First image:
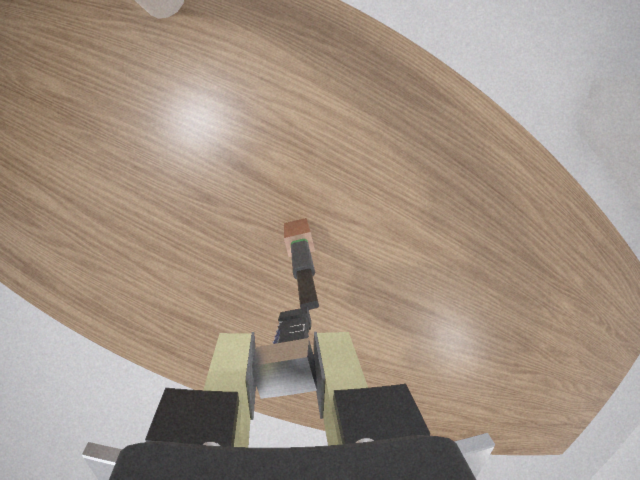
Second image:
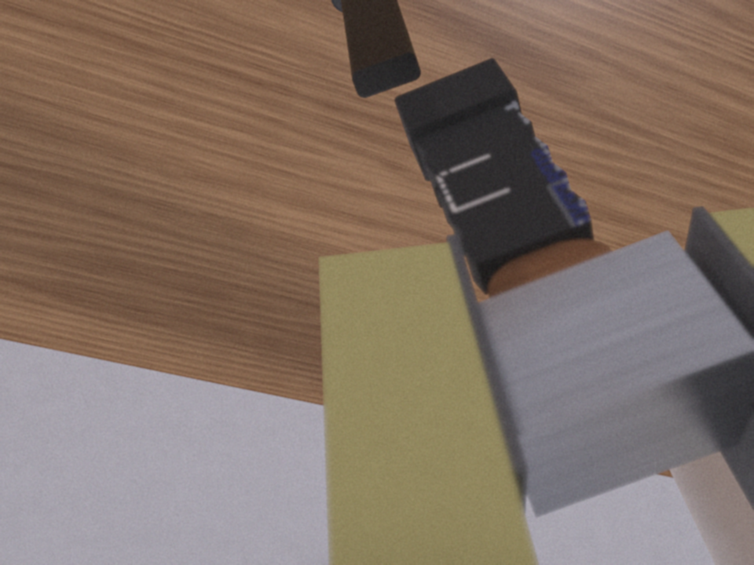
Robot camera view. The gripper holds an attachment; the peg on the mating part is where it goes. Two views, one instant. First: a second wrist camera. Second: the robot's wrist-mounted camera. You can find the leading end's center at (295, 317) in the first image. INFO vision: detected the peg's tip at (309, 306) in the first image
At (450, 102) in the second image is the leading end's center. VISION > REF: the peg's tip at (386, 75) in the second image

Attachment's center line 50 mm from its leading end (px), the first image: (286, 364)
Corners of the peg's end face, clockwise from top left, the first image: (299, 304), (317, 300), (319, 307), (301, 311)
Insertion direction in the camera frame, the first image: [-0.11, -0.28, 0.95]
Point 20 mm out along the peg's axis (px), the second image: (399, 129)
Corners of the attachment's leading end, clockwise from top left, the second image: (392, 96), (494, 55), (506, 109), (410, 147)
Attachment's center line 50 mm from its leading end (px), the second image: (588, 350)
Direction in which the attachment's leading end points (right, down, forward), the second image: [-0.21, -0.67, 0.71]
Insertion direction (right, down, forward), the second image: [-0.08, -0.60, 0.80]
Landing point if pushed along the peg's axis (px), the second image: (438, 70)
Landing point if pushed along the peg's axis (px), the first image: (295, 306)
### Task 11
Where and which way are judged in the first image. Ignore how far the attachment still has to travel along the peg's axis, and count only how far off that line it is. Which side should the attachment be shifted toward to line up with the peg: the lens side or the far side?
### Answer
the far side
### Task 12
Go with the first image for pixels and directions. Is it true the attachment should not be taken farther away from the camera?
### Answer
No
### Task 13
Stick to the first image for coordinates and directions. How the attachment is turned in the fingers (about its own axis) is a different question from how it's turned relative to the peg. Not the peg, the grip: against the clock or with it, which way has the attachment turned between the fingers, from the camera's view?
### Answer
against
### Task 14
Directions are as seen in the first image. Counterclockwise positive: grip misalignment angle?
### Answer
+14°
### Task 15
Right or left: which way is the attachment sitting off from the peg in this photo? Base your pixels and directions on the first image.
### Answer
left
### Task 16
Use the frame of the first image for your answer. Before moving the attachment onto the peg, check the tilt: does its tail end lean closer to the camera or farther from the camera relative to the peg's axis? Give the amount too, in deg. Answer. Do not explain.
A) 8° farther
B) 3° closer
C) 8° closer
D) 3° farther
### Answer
C
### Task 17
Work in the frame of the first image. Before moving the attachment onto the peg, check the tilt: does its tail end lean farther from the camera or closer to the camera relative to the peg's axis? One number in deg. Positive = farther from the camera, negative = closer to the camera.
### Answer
-8
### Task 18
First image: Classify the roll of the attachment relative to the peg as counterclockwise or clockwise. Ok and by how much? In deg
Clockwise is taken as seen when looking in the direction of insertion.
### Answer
0°
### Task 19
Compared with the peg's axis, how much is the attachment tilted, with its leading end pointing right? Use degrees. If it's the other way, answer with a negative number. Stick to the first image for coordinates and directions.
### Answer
6
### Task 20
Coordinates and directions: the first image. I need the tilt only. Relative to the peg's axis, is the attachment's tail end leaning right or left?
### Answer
Left
